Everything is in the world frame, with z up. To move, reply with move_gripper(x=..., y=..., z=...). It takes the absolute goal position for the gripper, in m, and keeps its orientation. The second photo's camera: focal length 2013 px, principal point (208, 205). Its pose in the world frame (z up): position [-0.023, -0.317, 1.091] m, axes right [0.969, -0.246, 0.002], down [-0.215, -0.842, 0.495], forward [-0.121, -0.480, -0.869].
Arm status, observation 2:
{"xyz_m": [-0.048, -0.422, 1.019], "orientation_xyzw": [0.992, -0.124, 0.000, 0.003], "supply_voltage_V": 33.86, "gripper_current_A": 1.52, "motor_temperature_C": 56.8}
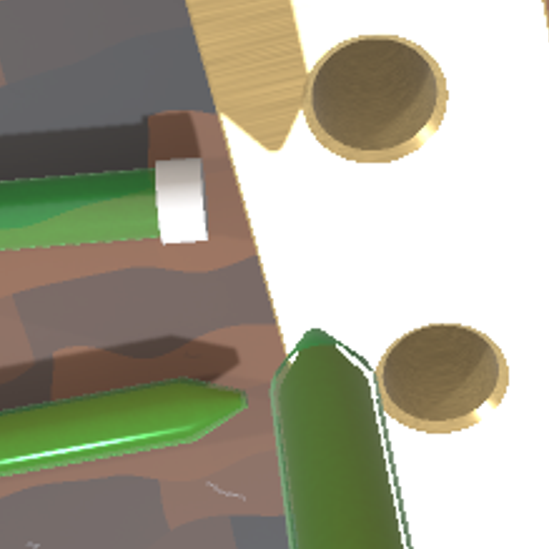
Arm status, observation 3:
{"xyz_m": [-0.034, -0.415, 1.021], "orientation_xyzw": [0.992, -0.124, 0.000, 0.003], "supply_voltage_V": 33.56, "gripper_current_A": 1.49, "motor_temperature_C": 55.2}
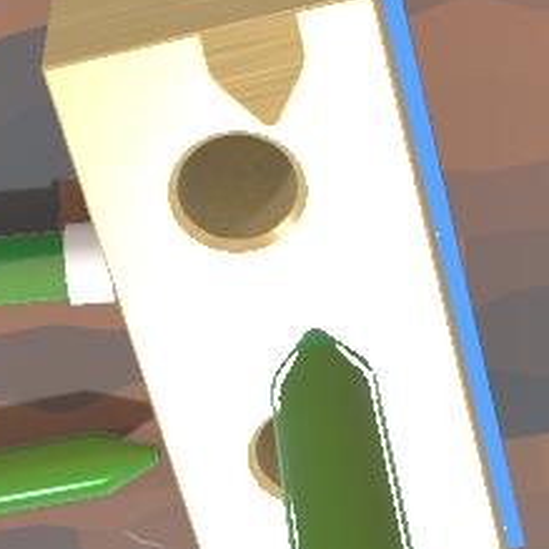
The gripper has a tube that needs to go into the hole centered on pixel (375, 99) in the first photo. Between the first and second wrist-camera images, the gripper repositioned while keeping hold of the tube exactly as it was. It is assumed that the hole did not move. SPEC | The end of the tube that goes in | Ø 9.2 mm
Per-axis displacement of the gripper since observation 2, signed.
[0.014, 0.007, 0.002]
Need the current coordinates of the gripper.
[-0.034, -0.415, 1.021]
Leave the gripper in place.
move_gripper(x=-0.034, y=-0.415, z=1.021)
